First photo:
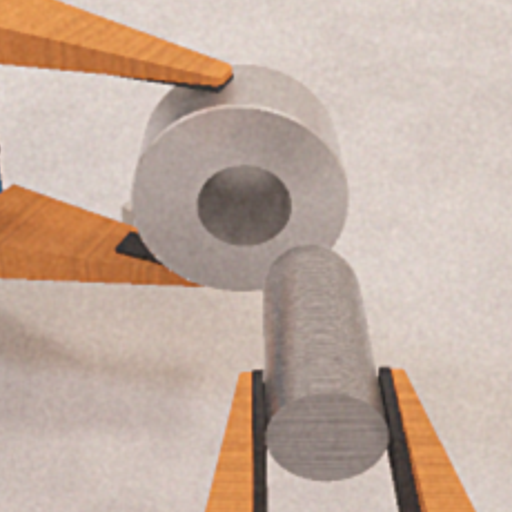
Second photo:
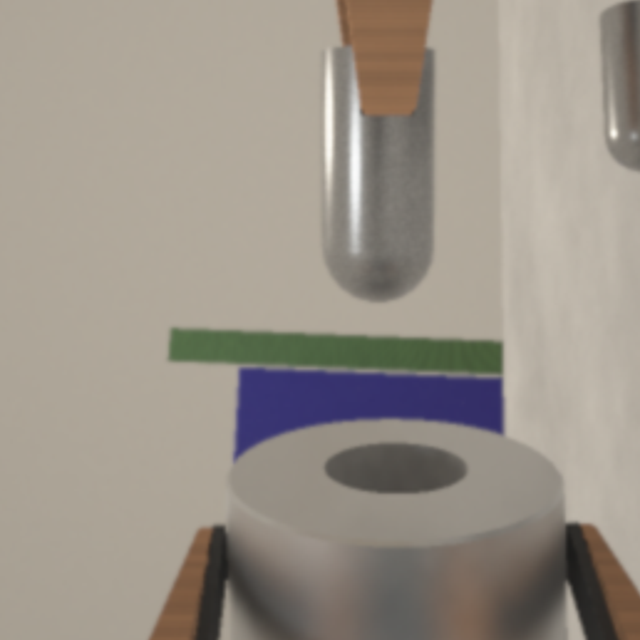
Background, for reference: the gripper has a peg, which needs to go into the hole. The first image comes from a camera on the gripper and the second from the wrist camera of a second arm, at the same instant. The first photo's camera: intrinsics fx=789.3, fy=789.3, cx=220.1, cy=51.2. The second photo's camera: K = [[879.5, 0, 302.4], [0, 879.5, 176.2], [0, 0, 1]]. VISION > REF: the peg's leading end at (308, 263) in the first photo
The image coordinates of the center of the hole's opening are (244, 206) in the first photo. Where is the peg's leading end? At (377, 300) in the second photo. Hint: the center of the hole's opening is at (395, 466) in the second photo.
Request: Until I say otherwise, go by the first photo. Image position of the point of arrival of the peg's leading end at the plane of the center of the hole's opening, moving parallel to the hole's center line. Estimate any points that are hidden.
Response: (300, 200)
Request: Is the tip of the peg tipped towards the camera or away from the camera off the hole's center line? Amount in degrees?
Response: towards, 1°
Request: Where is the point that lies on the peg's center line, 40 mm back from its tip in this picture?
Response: (324, 418)
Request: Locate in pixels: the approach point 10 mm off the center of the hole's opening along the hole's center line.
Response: (244, 230)
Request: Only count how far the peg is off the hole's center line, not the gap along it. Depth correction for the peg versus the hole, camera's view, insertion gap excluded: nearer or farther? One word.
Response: farther
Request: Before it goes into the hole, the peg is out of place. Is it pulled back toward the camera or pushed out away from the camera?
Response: Pulled back
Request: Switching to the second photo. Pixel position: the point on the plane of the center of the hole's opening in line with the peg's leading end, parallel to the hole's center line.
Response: (381, 438)
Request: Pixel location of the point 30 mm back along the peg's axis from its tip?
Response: (377, 131)
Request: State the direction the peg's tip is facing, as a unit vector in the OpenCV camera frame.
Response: [0.00, 1.00, 0.03]
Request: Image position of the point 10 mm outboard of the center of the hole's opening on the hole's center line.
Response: (394, 405)
